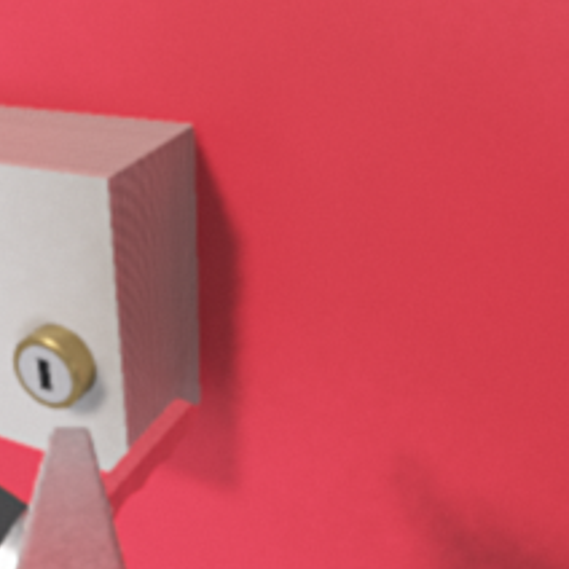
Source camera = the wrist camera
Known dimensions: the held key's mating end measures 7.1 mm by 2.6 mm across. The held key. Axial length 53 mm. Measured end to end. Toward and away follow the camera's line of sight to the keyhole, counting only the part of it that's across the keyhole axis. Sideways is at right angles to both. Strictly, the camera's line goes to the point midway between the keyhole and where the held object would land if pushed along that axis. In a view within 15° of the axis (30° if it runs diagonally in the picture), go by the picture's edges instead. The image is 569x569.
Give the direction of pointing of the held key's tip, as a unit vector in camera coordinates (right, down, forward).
[0.54, -0.49, 0.68]
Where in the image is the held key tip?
(190, 409)
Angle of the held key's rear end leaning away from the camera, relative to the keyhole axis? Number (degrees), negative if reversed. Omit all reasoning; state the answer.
-0.4
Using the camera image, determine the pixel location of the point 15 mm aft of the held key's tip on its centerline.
(145, 460)
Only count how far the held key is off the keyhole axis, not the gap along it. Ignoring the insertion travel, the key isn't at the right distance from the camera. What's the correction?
Move it farther from the camera.
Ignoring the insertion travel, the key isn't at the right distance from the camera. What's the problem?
It's too close to the camera.
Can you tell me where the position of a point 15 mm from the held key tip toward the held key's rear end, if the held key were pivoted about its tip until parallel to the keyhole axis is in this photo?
(143, 460)
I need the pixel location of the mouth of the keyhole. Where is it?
(44, 374)
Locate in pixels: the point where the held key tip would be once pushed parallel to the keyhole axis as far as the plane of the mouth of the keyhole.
(236, 360)
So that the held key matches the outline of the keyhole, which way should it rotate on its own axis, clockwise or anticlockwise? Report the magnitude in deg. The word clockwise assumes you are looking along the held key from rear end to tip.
Can't tell exactly from this view: probably between 9.0 deg clockwise and 18.0 deg anticlockwise. I'd look again from closer, or from another side.
